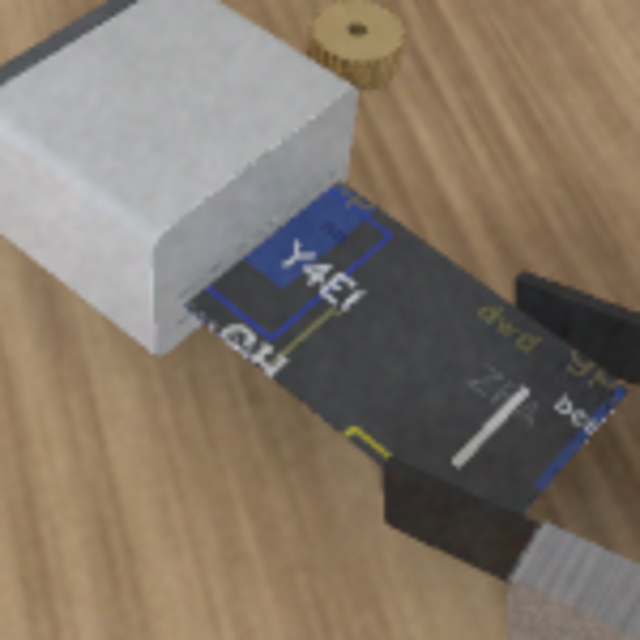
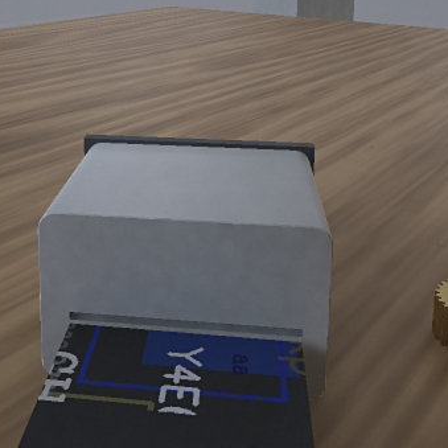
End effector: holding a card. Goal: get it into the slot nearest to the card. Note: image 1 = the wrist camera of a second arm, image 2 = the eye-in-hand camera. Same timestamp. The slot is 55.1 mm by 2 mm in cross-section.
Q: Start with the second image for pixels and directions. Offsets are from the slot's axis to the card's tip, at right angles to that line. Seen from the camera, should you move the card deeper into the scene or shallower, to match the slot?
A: Shallower
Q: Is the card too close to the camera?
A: No.
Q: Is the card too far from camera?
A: Yes
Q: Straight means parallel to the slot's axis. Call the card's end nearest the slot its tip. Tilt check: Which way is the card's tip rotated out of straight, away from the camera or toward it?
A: The tip is rotated 3° toward the camera.
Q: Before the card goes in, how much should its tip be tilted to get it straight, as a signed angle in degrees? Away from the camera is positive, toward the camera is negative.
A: +3°
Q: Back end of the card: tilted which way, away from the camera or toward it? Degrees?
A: Away from the camera, 3°
